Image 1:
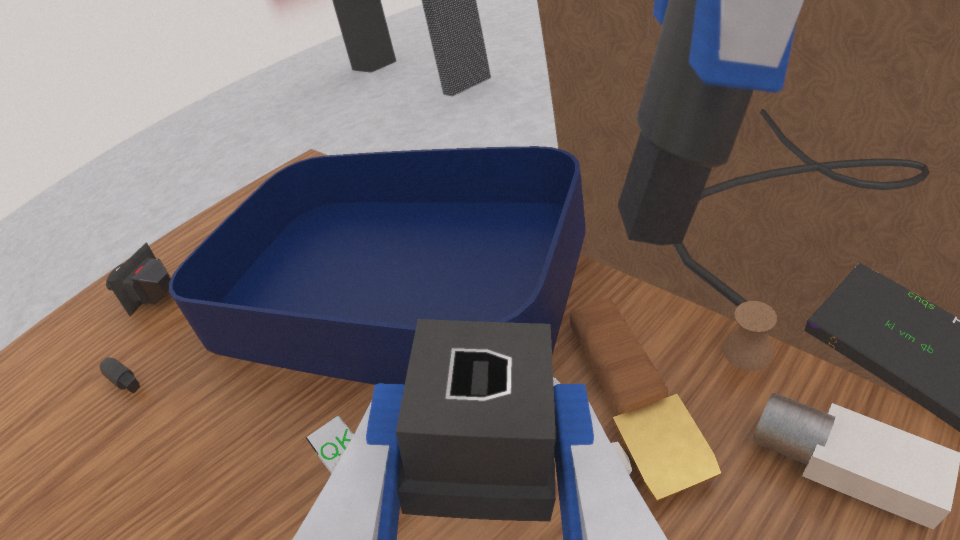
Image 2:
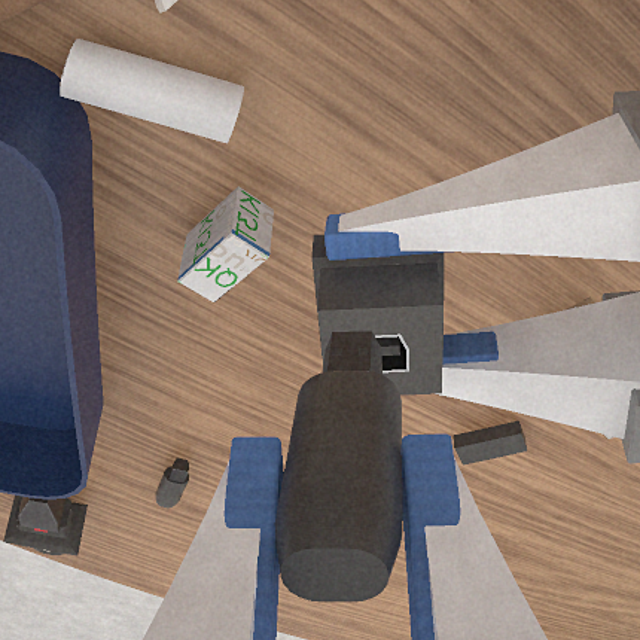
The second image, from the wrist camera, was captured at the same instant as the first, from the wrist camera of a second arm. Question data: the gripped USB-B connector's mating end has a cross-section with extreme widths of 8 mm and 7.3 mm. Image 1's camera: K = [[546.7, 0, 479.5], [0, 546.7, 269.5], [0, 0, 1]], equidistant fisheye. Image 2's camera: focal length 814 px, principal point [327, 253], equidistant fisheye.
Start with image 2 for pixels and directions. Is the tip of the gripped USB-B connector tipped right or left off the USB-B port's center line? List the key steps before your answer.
Tip at [353, 352]
30 mm back along its center line: [341, 492]
If it were straight, that would be at [353, 519]
The difference has a component of 10.3 px left
At about 8.76 px/mm, that's 10.3 / 8.76 = 1.2 mm
Its tail end leans asin(1.2 / 30) = 2° that way, so its tip points right
Answer: right
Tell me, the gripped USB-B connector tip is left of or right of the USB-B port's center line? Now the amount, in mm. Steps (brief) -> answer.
Tip at [353, 352], USB-B port at [382, 354]
Gap along the axis ≈ 23.6 mm
Pushed straight in, it lands at [353, 259]
Its miss has a component of 26.5 px left
Scale that way ≈ 5.75 px/mm
Offset = 26.5 / 5.75 = 4.6 mm
Answer: left, 4.6 mm
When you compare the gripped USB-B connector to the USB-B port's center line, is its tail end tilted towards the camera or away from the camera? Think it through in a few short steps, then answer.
Tip at [353, 352]
30 mm back along its center line: [341, 492]
If it were straight, that would be at [353, 519]
The difference has a component of 24.6 px towards the camera
At about 5.38 px/mm, that's 24.6 / 5.38 = 4.6 mm
Its tail end leans asin(4.6 / 30) = 9° that way, so its tip points away from the camera
Answer: towards
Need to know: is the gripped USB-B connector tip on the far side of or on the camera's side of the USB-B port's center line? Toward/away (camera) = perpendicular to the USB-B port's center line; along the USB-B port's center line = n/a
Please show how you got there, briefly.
Image 2: tip at [353, 352], USB-B port at [382, 354]
Image 1: tip at [649, 227], USB-B port at [479, 374]
Let g be the gap along the axis, d the offset away from image 2's camera, and s the offset to the right in image 2
s ≈ -4.6 mm
In image 2 it looks -0.4 mm out along the axis: 0.65 g + 0.76 d + 0.02 s = -0.4
In image 1 it looks 21.1 mm across the axis (right is positive): -1.0 d - 0.08 s = 21.1
Solving: g = 23.8 mm, d = -20.7 mm
Answer: camera's side
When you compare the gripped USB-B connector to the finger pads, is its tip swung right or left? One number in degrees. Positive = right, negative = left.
4
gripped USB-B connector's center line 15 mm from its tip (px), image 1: [688, 117]
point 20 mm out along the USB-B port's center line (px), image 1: [479, 265]
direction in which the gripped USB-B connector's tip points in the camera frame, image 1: [-0.15, 0.79, 0.60]
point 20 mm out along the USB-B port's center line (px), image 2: [385, 433]
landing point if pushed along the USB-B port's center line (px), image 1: [619, 356]
